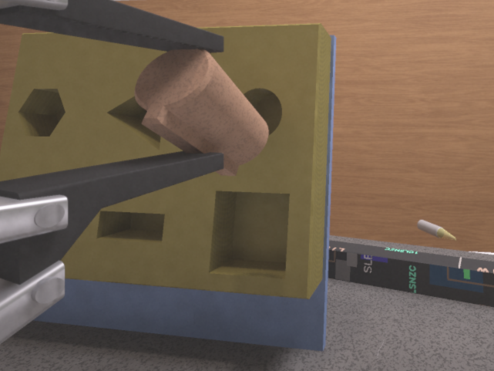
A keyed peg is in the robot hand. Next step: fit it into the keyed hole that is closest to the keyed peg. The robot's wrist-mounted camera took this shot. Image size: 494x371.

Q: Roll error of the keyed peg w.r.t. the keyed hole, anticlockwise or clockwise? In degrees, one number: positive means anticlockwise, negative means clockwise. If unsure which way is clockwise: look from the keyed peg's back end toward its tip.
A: 0
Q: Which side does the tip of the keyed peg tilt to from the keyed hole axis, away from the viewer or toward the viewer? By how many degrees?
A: Toward, 3°
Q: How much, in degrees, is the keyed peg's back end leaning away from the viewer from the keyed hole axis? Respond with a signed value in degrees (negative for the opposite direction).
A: 3
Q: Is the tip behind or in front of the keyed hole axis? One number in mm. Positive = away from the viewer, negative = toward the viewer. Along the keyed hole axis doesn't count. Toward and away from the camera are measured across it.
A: -3.2
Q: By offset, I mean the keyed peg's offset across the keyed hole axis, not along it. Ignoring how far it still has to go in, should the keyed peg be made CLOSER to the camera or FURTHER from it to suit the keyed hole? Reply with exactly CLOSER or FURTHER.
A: FURTHER
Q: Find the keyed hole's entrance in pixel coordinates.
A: (257, 113)
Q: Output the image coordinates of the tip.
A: (241, 139)
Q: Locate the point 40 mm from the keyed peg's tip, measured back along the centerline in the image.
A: (186, 88)
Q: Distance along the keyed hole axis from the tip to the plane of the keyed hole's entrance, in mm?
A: 16.1 mm
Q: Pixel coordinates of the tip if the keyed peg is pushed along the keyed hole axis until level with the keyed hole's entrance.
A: (258, 140)
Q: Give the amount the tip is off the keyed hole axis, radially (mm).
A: 13.7 mm
